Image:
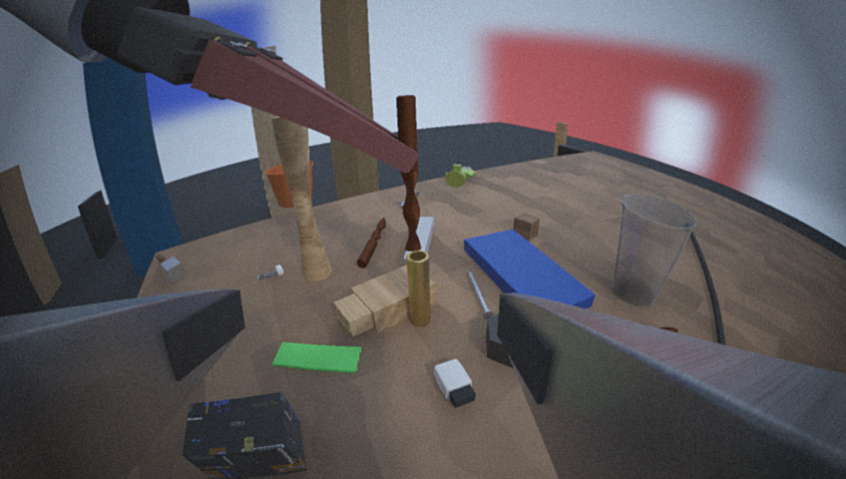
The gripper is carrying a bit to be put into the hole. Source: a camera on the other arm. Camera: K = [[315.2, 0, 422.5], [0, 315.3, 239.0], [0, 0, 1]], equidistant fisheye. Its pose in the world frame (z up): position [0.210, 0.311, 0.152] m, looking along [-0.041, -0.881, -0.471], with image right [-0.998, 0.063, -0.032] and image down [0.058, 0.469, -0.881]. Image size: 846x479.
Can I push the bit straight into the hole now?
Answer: Not yet. Shift the bit 2 mm right. Then guide it straight in.
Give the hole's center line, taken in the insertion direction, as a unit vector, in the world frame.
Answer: [0.00, 0.00, -1.00]
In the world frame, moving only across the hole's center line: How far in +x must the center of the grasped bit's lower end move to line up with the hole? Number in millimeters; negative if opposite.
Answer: -2
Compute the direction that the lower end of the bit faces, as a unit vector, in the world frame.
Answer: [0.00, 0.00, -1.00]
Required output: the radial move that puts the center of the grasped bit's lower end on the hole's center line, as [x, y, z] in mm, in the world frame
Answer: [-2.5, -0.1, 0.0]
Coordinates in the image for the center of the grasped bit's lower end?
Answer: (413, 249)
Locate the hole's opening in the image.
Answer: (417, 255)
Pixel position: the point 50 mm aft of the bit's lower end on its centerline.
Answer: (409, 168)
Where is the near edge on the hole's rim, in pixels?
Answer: (417, 260)
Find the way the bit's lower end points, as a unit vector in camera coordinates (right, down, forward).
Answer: [0.03, 0.88, 0.47]
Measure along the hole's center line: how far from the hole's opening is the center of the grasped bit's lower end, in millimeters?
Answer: 5 mm
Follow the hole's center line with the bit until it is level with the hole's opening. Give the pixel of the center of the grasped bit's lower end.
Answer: (413, 255)
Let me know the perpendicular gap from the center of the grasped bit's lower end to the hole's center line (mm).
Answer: 2 mm
